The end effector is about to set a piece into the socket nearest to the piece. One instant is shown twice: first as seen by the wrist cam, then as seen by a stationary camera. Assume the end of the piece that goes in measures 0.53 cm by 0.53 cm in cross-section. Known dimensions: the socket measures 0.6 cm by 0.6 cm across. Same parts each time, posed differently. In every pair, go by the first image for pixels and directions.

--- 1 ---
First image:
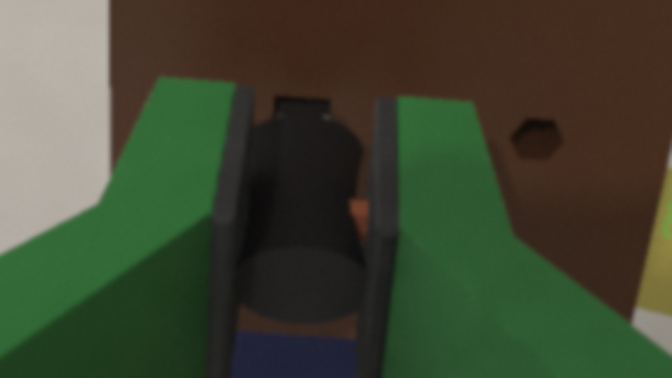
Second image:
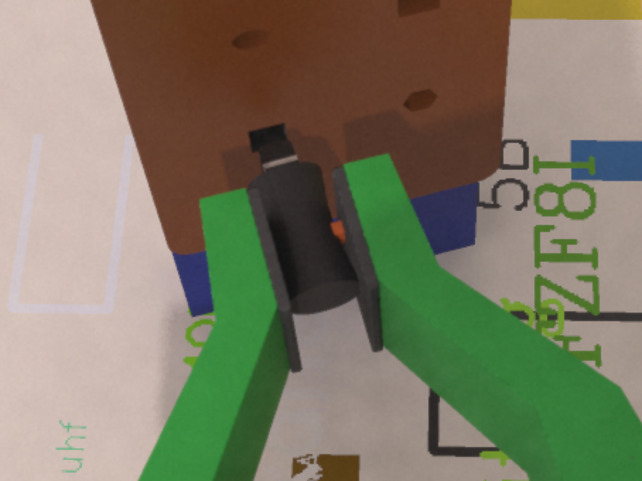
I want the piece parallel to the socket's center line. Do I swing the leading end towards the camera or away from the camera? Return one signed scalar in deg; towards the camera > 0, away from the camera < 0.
0.8

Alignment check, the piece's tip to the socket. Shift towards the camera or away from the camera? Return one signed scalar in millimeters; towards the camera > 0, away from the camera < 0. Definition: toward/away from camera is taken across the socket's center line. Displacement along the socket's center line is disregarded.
-3.0
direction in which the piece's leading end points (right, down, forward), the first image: [-0.02, -0.47, 0.88]

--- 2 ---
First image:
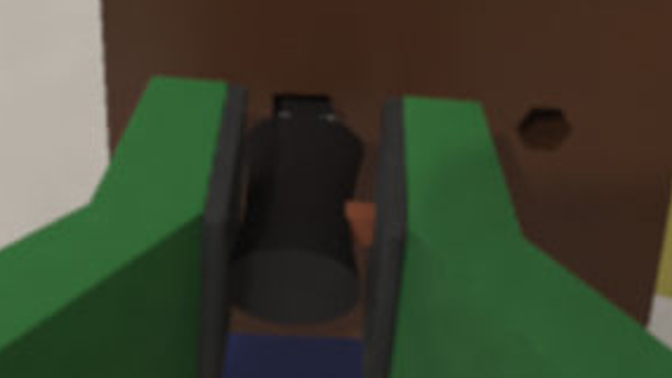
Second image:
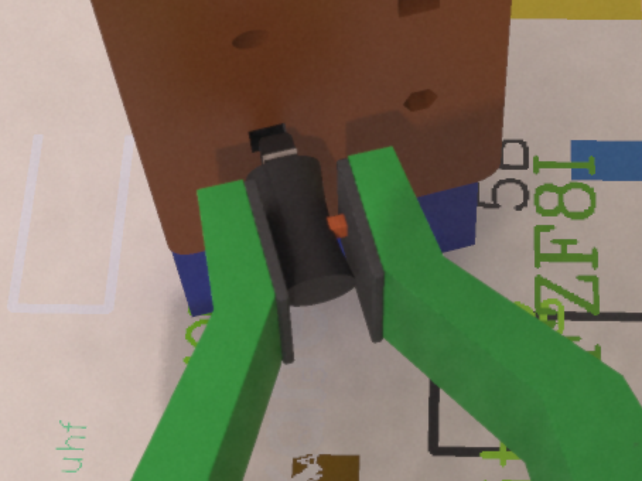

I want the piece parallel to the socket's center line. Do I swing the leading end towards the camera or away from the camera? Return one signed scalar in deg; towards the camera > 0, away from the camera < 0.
0.0

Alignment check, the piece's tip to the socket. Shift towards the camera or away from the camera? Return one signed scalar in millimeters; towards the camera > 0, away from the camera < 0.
-1.4
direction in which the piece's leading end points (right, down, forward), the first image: [0.03, -0.48, 0.88]
